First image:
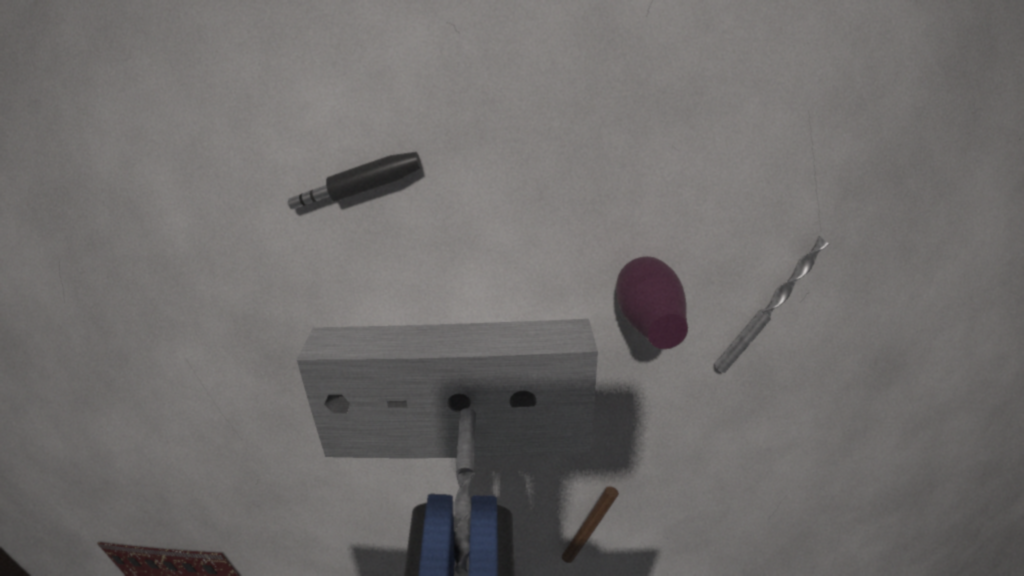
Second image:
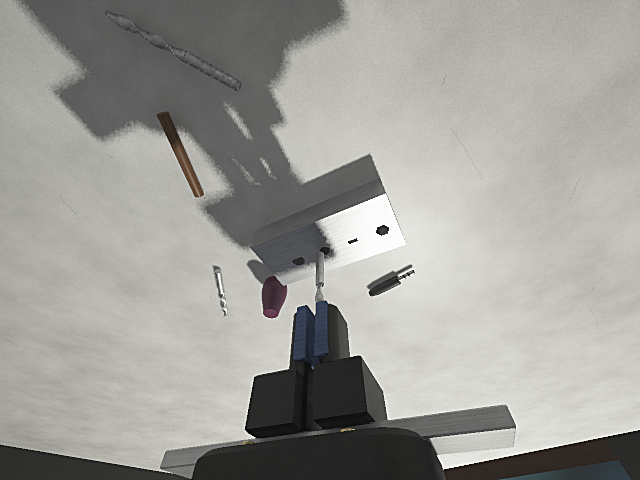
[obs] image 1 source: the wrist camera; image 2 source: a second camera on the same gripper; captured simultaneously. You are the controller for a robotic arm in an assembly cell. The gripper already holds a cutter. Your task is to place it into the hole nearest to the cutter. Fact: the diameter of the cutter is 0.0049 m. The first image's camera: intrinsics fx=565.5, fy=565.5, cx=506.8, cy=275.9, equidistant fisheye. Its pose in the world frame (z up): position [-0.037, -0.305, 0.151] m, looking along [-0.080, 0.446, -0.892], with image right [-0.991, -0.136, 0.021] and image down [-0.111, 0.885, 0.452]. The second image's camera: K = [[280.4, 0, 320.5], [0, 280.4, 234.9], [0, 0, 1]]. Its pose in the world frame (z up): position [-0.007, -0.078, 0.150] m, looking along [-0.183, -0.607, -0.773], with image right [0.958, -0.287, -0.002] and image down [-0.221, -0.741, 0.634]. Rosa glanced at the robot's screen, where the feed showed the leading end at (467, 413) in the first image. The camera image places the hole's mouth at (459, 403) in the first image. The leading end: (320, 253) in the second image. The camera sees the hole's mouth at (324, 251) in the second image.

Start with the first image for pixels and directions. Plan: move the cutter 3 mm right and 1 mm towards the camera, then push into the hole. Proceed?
No. That move goes the wrong way. Shift the cutter 3 mm left and 1 mm towards the camera. Then push it straight in.
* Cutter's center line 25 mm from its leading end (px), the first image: (465, 473)
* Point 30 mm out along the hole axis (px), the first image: (454, 475)
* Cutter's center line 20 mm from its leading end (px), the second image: (319, 277)
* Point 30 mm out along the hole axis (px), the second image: (325, 288)
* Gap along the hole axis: 3 mm
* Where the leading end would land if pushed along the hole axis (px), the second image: (320, 250)
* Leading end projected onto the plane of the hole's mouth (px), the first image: (468, 407)
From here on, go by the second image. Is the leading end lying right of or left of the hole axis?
Left
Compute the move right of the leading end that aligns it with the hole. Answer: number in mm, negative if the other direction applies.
3
